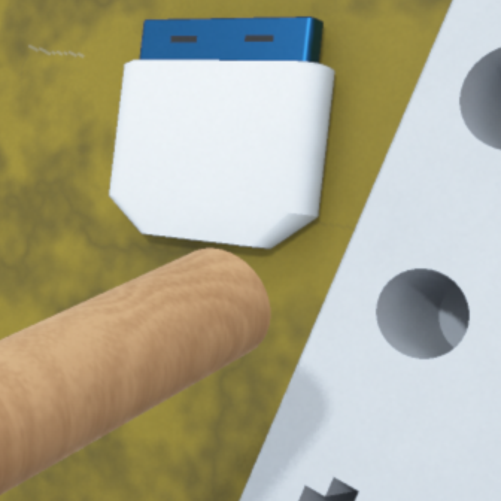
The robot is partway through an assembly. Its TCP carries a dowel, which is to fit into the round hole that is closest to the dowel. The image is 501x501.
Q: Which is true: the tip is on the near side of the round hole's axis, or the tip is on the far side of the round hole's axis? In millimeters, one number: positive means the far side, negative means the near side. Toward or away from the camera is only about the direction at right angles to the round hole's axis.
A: -0.2
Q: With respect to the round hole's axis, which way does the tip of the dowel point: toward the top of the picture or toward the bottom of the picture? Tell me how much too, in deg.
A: up, 18°
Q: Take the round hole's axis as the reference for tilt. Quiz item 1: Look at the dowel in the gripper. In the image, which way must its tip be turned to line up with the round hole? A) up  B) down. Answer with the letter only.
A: B
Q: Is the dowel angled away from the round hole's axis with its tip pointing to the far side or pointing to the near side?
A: near side
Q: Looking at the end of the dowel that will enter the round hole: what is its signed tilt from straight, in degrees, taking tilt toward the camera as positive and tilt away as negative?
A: 4°
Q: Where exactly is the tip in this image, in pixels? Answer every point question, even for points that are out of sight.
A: (222, 300)
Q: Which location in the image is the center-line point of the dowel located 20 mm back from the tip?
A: (104, 361)
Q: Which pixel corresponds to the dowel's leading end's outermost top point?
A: (215, 253)
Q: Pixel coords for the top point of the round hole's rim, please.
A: (423, 268)
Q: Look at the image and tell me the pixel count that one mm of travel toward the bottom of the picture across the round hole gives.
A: 7.6
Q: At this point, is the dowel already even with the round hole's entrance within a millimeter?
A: no
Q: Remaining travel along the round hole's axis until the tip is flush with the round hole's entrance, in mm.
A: 54.3 mm
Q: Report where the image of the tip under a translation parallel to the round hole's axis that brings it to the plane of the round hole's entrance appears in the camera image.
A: (423, 314)
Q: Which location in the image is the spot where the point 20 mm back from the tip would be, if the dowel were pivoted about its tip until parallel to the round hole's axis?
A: (115, 293)
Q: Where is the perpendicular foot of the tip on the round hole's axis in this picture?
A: (220, 299)
